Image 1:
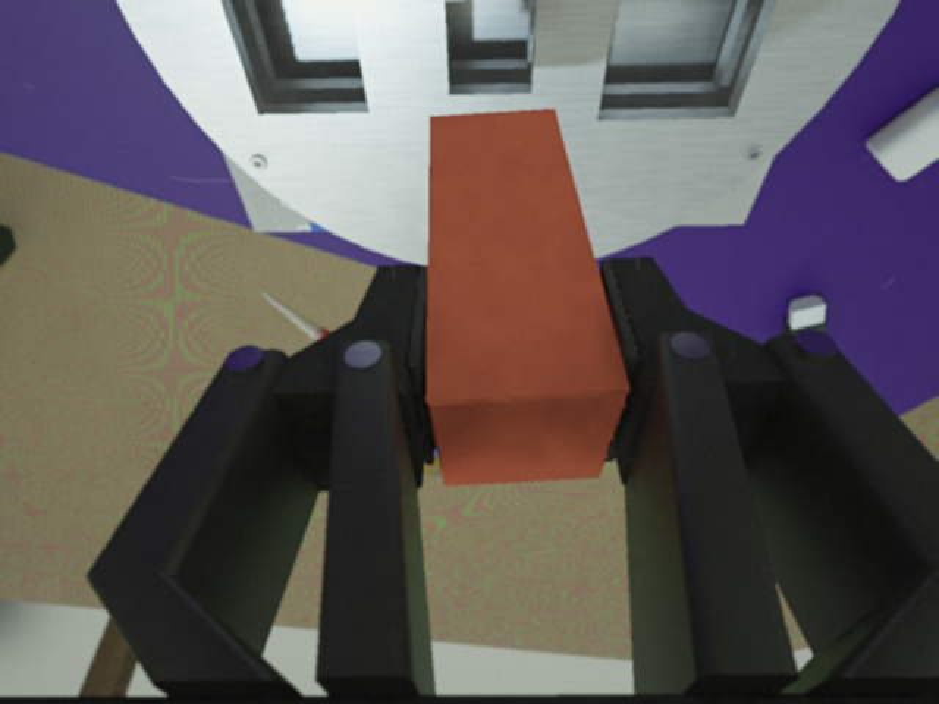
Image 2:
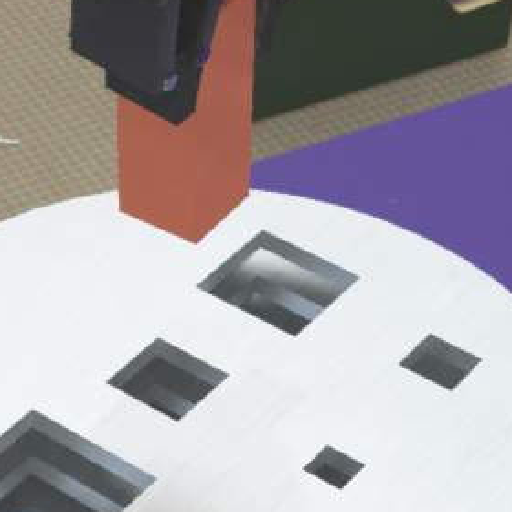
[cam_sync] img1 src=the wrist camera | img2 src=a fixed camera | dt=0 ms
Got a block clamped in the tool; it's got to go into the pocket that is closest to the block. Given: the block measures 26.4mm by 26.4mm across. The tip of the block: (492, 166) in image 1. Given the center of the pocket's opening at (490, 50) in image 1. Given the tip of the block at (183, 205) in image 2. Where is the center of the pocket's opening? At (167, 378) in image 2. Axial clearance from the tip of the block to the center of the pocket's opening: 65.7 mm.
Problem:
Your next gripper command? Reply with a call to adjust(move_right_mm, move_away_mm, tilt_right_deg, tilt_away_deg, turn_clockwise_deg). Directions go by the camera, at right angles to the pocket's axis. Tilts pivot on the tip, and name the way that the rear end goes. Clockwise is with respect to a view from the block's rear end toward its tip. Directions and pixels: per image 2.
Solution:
adjust(-0.7, -0.6, 3, 1, 1)
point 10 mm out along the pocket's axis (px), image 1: (491, 64)
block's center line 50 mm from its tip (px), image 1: (511, 334)
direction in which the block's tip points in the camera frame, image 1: [-0.04, -0.79, 0.61]
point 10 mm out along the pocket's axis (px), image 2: (169, 353)
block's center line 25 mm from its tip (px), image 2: (184, 133)
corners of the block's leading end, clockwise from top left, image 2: (120, 212), (172, 166), (246, 197), (195, 245)
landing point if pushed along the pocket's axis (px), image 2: (170, 377)
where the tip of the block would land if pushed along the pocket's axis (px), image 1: (487, 49)
